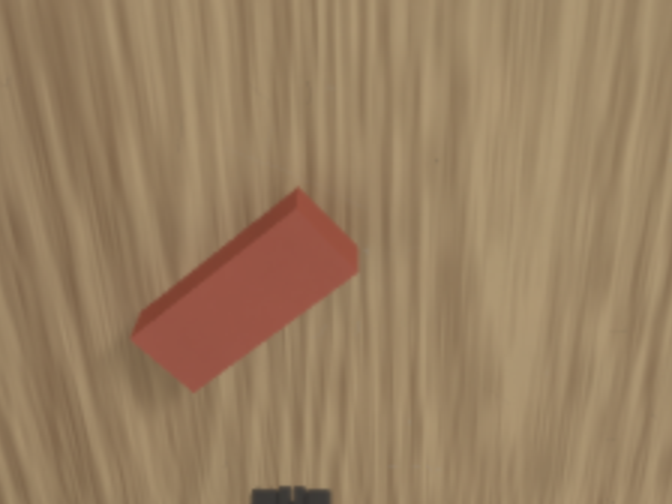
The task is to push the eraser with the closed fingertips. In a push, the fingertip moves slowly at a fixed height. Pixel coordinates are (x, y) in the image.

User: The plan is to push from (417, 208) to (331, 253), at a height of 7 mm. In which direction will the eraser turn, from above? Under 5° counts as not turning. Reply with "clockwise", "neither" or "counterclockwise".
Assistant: neither

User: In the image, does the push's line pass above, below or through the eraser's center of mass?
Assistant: Through it
